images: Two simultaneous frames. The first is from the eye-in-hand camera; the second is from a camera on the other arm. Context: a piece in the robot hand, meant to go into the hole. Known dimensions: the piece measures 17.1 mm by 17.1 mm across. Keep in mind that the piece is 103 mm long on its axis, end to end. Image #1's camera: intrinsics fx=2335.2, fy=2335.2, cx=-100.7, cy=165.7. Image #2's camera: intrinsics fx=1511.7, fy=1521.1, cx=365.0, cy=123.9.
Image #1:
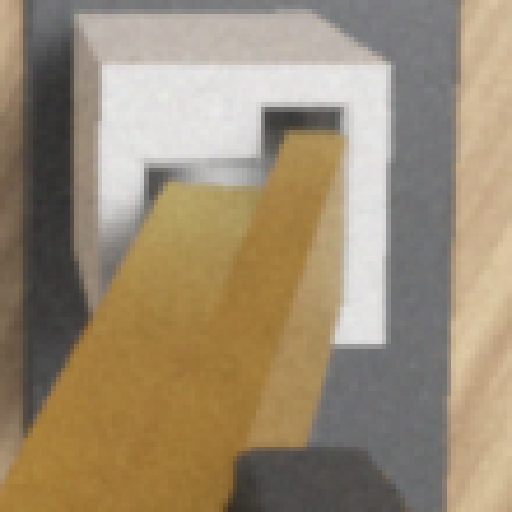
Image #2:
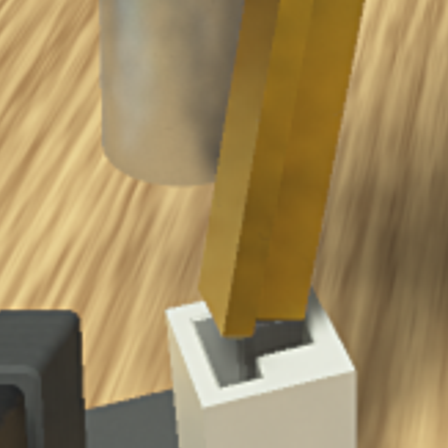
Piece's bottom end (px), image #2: (254, 316)
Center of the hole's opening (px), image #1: (243, 206)
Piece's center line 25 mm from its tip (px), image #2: (276, 190)
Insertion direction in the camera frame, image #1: [0.02, -0.16, 0.99]
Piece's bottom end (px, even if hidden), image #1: (257, 212)
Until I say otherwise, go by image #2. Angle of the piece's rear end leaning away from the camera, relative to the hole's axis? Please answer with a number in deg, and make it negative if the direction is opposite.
+11
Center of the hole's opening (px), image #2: (257, 339)
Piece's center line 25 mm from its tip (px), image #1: (220, 301)
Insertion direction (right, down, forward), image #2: [0.01, 0.84, 0.54]
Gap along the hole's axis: 5.9 mm
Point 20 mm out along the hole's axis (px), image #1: (270, 246)
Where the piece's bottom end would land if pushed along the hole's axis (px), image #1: (249, 201)
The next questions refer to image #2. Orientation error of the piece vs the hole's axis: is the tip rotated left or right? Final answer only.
Left
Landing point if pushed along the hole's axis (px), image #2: (255, 341)
